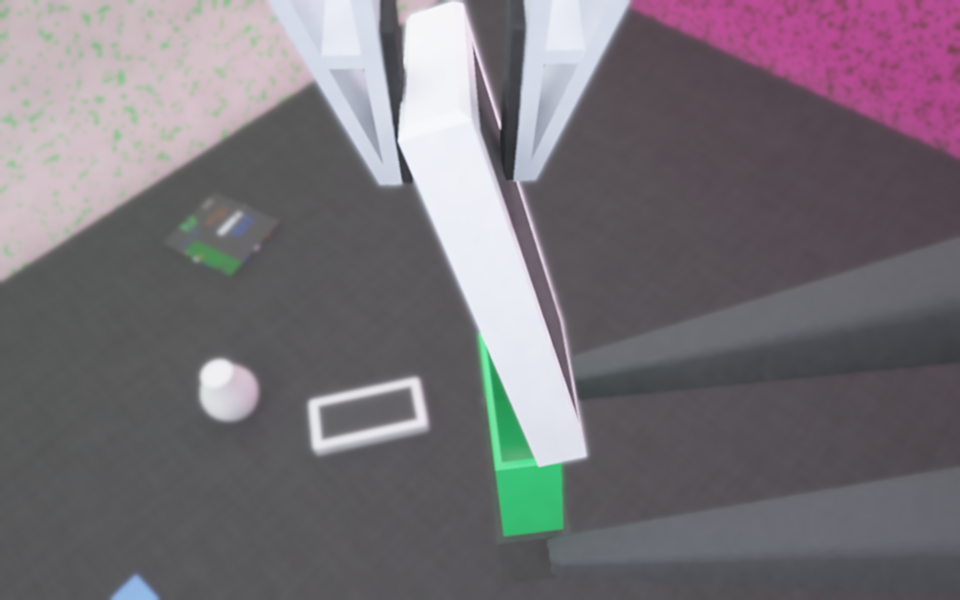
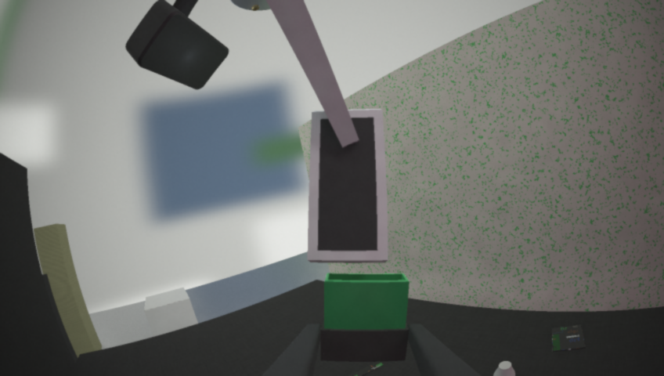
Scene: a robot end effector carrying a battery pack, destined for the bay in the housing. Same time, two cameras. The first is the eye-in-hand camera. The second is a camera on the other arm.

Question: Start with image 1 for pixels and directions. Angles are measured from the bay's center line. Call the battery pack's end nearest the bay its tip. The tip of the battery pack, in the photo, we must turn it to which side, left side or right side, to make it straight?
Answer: left
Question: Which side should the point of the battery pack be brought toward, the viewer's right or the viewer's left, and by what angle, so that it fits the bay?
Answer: The viewer's left, 12°
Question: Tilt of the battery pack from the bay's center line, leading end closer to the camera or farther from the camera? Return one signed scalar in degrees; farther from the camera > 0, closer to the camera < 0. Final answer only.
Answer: 2
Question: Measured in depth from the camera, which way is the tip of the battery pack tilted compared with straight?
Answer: Away from the camera
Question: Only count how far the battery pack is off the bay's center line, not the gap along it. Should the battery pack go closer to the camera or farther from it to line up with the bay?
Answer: Farther
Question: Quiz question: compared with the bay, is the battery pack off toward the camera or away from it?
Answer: Toward it
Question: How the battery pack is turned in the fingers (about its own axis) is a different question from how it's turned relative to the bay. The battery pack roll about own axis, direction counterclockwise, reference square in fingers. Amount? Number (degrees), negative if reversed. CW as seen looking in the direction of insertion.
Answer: 0
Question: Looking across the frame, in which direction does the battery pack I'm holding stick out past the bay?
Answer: To the right.
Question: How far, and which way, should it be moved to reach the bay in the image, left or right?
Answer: 7.1 mm left
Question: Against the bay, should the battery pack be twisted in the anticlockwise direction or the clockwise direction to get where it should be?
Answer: anticlockwise
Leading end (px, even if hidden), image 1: (552, 390)
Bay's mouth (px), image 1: (516, 390)
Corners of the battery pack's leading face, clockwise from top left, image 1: (528, 336), (559, 328), (581, 456), (545, 463)
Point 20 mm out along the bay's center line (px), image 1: (510, 319)
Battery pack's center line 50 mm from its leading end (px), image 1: (476, 178)
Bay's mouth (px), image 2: (366, 277)
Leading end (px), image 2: (347, 262)
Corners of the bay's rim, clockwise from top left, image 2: (329, 273), (402, 273), (406, 280), (327, 279)
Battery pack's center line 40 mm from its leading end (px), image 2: (347, 170)
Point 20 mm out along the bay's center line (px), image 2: (367, 233)
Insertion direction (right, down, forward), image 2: [-0.01, 1.00, -0.02]
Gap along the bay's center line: 8.4 mm
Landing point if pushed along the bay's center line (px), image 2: (347, 281)
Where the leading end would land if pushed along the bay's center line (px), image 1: (553, 419)
